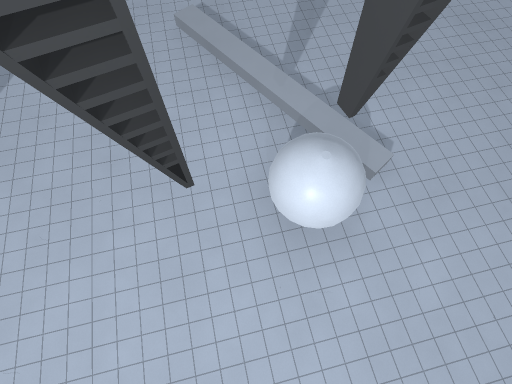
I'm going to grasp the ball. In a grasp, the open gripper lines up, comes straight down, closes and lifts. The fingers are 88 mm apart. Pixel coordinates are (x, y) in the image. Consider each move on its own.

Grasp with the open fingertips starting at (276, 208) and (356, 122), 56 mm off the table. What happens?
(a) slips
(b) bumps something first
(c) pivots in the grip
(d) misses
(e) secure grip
a

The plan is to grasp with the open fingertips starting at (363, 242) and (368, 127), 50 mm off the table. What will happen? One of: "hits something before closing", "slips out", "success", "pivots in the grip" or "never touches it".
slips out

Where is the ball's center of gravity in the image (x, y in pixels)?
(315, 180)

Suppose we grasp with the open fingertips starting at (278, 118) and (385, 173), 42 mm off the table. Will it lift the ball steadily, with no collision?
No.

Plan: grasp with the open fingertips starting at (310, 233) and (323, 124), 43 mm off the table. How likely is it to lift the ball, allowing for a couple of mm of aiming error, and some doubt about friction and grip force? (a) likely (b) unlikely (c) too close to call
a

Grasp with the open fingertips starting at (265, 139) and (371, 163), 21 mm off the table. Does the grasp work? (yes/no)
no

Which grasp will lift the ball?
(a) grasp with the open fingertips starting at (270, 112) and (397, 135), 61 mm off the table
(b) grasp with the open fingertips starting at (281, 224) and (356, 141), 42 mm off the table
(b)

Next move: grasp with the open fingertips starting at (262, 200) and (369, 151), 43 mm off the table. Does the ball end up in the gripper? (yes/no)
yes

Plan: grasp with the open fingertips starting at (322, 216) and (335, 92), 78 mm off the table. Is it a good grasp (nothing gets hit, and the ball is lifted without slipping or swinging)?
No

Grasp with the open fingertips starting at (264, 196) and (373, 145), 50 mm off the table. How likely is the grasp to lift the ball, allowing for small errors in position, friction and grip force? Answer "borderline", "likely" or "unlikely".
borderline
